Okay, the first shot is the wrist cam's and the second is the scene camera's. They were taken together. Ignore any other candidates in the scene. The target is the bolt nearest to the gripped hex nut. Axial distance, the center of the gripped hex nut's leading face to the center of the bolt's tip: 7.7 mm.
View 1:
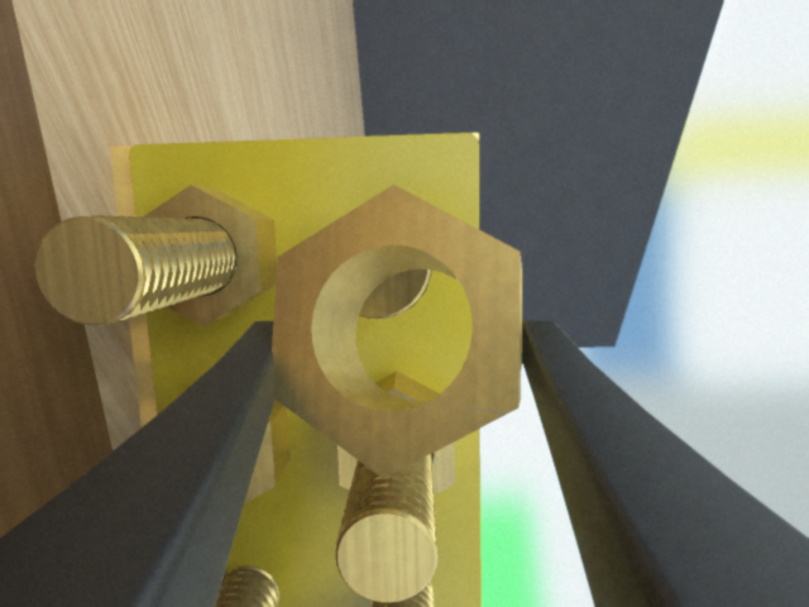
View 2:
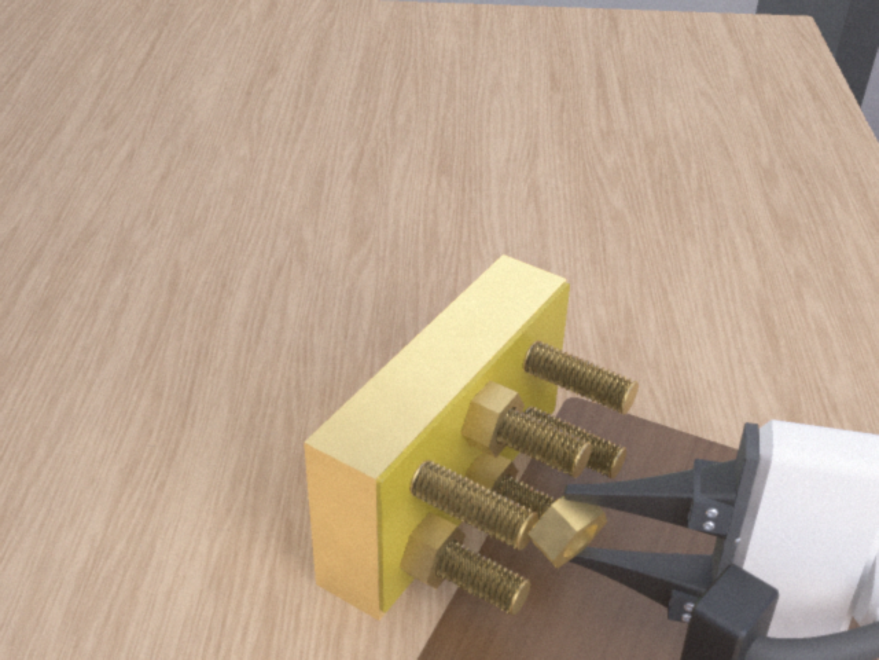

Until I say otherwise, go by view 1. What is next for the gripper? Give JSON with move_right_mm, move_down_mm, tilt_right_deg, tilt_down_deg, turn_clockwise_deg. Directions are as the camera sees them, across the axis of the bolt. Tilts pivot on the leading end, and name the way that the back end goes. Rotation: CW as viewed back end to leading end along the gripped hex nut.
{"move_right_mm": -7.4, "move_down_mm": -10.5, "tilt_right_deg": 13, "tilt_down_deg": 15, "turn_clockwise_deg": 0}
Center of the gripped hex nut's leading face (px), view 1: [418, 334]
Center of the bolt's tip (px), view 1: [374, 264]
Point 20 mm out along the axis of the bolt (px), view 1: [362, 275]
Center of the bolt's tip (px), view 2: [528, 531]
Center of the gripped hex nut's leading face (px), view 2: [555, 514]
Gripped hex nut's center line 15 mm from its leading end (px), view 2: [577, 537]
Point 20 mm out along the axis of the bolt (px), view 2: [566, 550]
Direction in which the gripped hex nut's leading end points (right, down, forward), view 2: [-0.64, -0.64, 0.43]
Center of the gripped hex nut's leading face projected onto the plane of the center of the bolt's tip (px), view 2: [541, 507]
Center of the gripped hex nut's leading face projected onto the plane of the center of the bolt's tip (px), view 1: [418, 324]
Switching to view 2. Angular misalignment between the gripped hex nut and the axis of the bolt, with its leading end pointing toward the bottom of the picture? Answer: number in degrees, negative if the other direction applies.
-19.8
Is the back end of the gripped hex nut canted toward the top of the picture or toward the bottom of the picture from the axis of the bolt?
Down
